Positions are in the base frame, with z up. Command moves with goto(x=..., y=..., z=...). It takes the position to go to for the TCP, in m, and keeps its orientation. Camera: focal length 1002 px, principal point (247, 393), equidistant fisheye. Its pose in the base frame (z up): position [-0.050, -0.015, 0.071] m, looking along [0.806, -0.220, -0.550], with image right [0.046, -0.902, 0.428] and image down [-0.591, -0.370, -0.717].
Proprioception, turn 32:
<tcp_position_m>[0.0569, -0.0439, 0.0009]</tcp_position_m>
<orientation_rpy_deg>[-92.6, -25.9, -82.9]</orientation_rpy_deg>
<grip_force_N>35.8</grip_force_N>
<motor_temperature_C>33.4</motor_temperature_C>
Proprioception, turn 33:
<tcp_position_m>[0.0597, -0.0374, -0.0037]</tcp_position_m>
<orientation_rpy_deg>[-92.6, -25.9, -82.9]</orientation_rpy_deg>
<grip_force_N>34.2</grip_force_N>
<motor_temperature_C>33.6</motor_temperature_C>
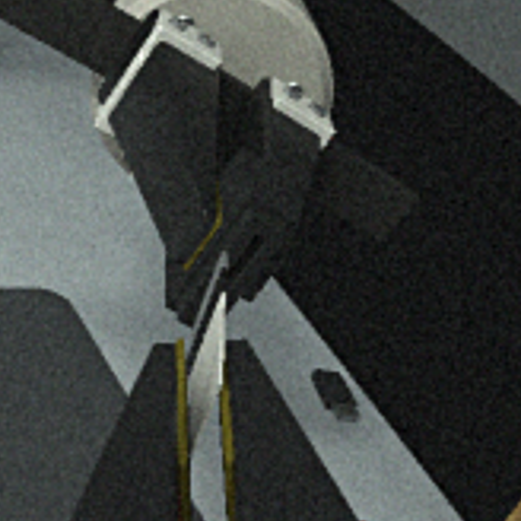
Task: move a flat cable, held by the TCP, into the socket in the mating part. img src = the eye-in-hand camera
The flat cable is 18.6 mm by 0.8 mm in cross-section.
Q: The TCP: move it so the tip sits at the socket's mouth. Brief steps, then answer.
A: Now at [0.0597, -0.0374, -0.0037]
Move by [0.0297, -0.0071, -0.0111]
x: 0.0597 + 0.0297 = 0.0894
y: -0.0374 - 0.0071 = -0.0445
z: -0.0037 - 0.0111 = -0.0148
=> goto(x=0.0894, y=-0.0445, z=-0.0148)

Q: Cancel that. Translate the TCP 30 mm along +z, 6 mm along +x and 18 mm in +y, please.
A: goto(x=0.0657, y=-0.0194, z=0.0263)

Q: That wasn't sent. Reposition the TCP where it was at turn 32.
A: goto(x=0.0569, y=-0.0439, z=0.0009)
